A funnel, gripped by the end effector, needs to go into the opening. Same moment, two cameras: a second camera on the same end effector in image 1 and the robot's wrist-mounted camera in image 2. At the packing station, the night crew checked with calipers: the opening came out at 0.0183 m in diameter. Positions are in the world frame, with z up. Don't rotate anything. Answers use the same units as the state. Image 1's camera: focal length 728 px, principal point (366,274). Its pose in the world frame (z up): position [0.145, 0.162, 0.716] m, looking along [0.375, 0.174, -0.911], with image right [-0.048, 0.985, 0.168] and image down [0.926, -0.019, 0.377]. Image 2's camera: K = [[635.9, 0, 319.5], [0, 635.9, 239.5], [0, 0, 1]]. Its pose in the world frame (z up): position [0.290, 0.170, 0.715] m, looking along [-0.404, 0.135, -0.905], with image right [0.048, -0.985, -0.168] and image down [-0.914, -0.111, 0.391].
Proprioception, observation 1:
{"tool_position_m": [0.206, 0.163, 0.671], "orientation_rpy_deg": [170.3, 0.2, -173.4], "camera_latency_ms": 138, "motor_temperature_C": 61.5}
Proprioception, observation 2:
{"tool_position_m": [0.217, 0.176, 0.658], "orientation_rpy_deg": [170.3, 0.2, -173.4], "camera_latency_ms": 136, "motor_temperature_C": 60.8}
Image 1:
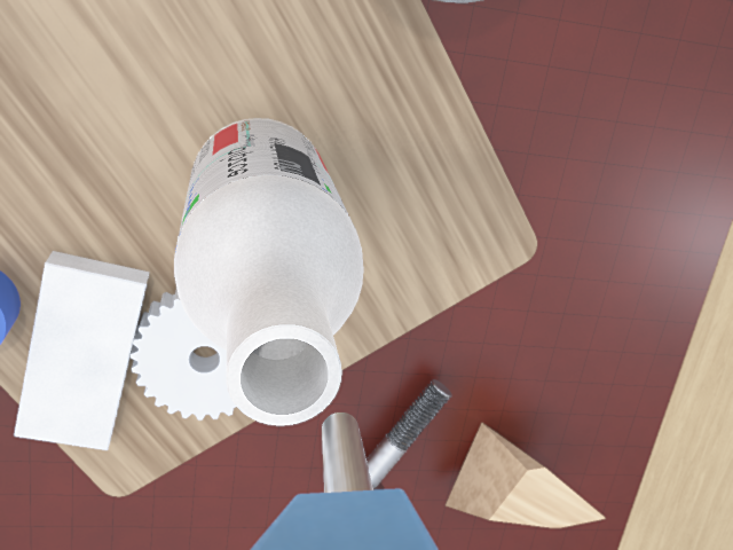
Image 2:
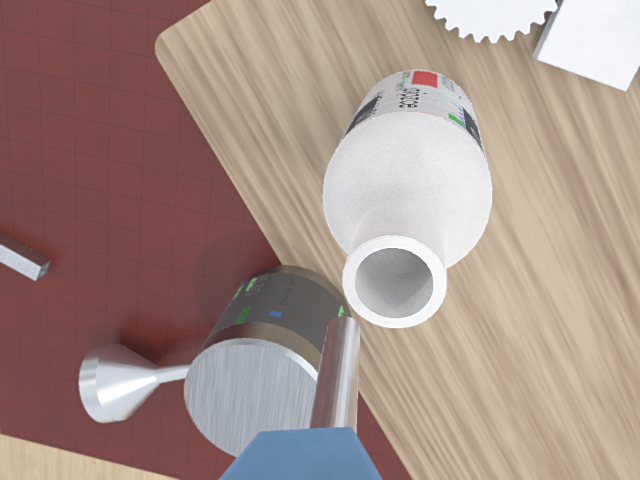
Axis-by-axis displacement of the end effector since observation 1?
[0.011, 0.013, -0.013]
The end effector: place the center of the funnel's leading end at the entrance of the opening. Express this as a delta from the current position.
[0.001, -0.009, -0.021]
